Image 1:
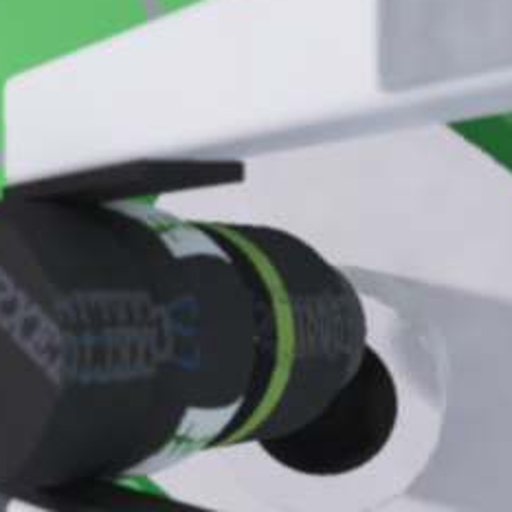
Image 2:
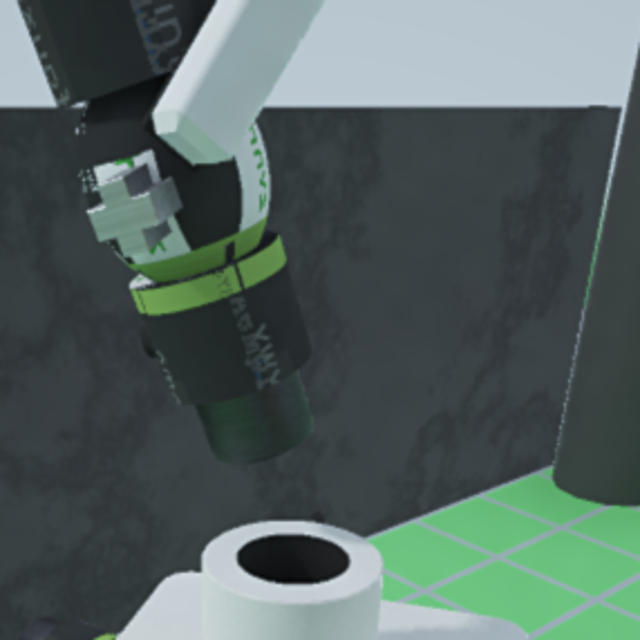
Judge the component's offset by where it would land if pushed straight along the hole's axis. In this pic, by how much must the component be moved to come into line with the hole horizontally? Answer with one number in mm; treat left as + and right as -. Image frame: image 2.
-7 mm

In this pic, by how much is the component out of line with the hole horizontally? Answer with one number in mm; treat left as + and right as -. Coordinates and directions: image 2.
+7 mm

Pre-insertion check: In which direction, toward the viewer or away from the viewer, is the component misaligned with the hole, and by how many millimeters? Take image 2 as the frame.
Away from the viewer, 12 mm

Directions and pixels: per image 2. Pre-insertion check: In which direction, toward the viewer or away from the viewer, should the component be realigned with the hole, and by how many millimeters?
Toward the viewer, 12 mm

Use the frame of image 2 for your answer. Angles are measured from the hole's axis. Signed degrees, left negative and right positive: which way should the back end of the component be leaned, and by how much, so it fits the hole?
+19°

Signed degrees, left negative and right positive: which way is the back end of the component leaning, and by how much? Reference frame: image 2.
-19°

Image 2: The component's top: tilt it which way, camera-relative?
Away from the camera.

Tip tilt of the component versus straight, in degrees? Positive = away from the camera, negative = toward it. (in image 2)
+2°

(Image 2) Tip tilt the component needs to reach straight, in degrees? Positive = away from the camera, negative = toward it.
-2°
